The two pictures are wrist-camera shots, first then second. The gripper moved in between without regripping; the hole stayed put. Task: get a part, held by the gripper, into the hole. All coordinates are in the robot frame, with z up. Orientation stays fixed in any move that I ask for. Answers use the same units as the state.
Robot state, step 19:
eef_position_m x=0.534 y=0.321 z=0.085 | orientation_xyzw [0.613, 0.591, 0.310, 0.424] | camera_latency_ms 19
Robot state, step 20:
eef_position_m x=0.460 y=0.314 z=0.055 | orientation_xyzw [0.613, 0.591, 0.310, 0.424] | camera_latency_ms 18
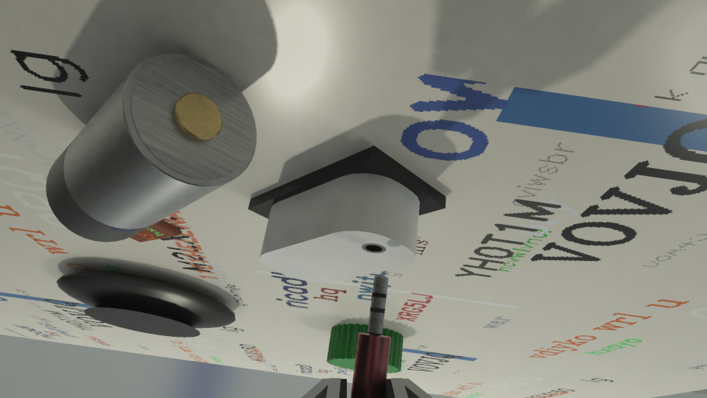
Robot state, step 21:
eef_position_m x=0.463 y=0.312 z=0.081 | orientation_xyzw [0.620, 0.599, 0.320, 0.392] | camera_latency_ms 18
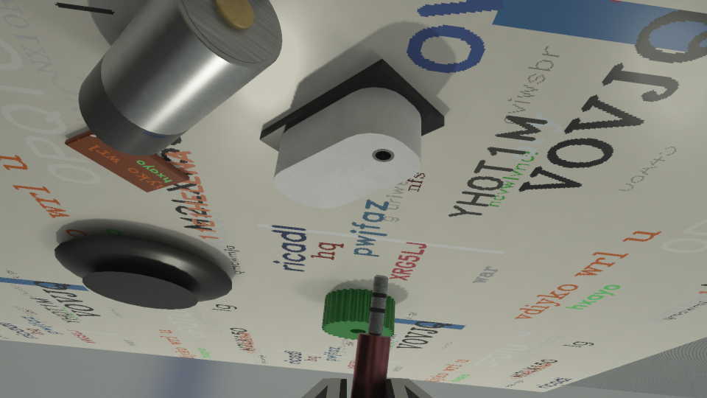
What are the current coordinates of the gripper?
x=0.463 y=0.312 z=0.081
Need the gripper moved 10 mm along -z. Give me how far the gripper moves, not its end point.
x=0.000 y=0.000 z=-0.010
